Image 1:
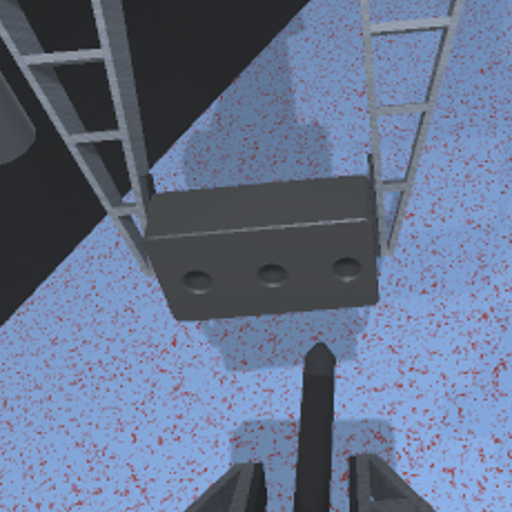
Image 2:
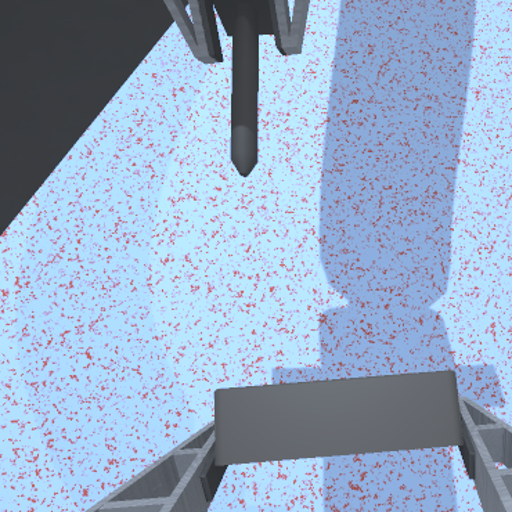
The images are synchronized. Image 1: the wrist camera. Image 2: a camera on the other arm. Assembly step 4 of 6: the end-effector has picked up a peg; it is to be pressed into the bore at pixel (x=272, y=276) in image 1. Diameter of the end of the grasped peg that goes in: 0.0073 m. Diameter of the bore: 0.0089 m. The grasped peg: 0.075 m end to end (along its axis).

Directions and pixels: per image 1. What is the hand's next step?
Swing the peg's back end 3° to the right, pivoting on its tip. Move the peg 13.4 mm to the left and 35.0 mm away from the viewer. Then guide it straight in.
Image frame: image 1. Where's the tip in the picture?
[320, 344]
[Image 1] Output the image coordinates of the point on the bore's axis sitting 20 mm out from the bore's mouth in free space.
[270, 323]
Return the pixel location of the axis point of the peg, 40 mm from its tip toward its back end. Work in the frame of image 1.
[312, 493]
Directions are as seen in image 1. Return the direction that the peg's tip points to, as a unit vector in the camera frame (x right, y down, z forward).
[0.00, -0.76, 0.65]
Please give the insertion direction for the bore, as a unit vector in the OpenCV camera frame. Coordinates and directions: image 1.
[-0.06, -0.78, 0.62]
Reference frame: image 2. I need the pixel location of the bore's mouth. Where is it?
[336, 386]
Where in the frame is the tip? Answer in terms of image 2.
[244, 174]
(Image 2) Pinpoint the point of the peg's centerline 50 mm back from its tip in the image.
[245, 13]
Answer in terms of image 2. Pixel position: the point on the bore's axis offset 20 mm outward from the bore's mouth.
[332, 326]
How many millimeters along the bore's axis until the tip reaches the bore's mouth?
57.2 mm
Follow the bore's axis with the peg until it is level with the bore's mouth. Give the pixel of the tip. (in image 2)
[250, 380]
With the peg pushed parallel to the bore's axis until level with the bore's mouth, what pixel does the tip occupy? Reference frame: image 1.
[318, 190]
